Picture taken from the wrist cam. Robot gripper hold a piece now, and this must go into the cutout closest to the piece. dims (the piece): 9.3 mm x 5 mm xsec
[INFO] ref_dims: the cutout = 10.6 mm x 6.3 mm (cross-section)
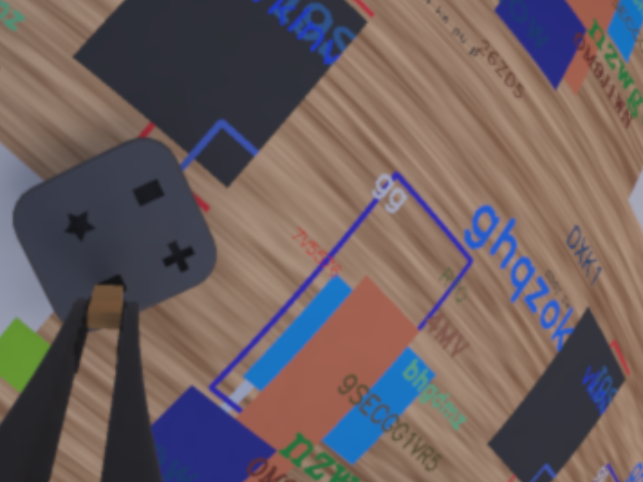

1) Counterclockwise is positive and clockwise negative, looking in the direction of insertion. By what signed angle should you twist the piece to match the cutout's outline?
+28°
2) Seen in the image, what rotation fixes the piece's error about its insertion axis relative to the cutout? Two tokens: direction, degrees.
anticlockwise 28
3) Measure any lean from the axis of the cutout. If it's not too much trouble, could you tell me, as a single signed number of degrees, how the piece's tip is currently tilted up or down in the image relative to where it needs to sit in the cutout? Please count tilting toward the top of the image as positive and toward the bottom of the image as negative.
+5°
